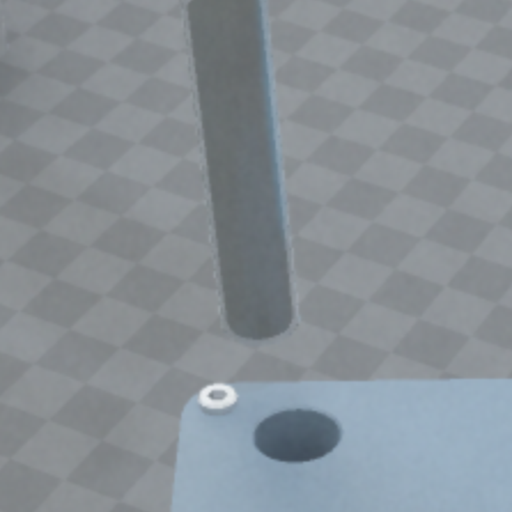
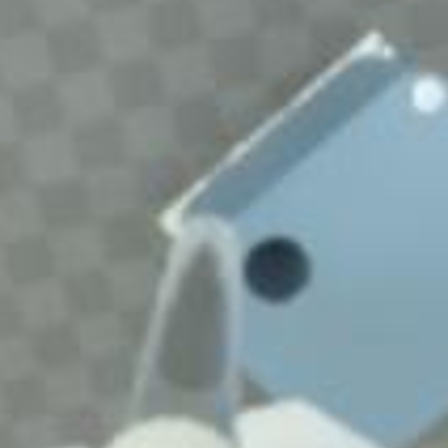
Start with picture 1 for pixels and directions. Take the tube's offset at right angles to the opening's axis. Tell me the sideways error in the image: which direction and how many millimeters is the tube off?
Left, 4.5 mm

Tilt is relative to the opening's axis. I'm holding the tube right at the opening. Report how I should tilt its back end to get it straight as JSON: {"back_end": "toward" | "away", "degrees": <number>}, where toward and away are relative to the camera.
{"back_end": "toward", "degrees": 3.1}

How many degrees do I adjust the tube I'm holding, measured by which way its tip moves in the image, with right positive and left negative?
-2.4°

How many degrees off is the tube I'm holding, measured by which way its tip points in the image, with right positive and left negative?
2.4°

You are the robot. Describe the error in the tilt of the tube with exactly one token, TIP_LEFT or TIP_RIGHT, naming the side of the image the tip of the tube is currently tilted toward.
TIP_RIGHT

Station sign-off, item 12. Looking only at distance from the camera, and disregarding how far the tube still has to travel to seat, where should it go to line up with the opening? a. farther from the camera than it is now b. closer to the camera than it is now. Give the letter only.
b

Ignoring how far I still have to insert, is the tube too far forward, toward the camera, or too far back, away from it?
It's too far back.

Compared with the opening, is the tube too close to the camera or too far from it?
Too far
